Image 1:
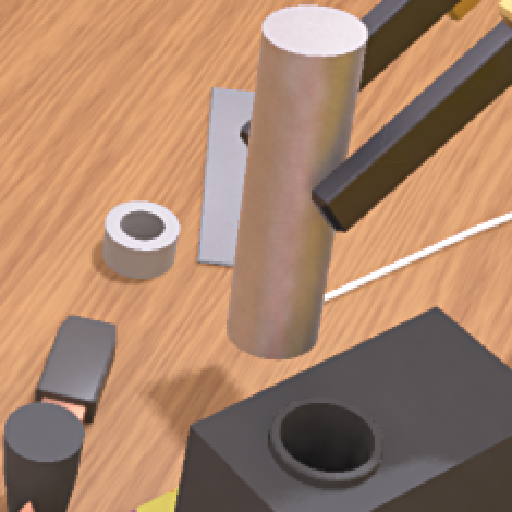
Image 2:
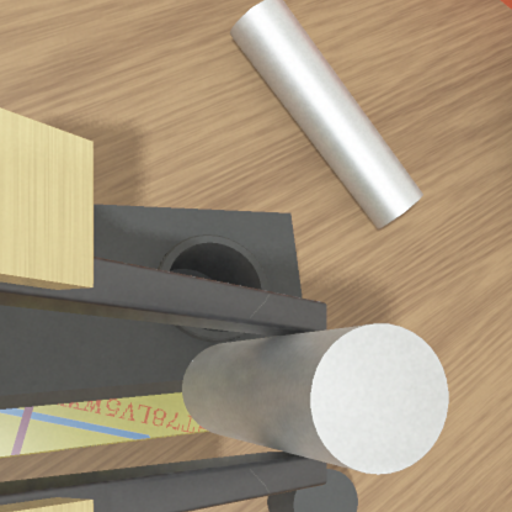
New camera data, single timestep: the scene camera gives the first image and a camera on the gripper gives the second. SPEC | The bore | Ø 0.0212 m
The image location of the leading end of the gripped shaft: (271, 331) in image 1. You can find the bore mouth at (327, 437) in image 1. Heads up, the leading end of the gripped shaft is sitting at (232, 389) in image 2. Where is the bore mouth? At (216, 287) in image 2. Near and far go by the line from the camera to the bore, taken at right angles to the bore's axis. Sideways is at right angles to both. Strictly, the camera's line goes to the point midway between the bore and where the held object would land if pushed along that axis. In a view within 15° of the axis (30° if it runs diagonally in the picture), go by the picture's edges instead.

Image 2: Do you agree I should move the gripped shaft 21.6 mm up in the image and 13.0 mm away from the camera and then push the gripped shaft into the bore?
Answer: Not yet. Tilt the gripped shaft's back end 4.9 degrees up in the image and 4.5 degrees away from the camera, pivoting on its tip. Then make that move, and guide it straight in.
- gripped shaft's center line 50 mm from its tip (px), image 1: (298, 144)
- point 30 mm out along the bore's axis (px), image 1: (352, 342)
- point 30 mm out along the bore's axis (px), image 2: (257, 256)
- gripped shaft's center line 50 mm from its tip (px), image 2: (313, 394)
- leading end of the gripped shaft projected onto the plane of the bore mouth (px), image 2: (218, 393)
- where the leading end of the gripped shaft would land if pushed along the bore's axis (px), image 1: (264, 364)
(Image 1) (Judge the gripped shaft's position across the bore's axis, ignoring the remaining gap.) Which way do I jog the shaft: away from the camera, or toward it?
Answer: toward
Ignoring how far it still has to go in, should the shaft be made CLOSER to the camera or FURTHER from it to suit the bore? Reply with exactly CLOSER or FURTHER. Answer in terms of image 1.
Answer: CLOSER
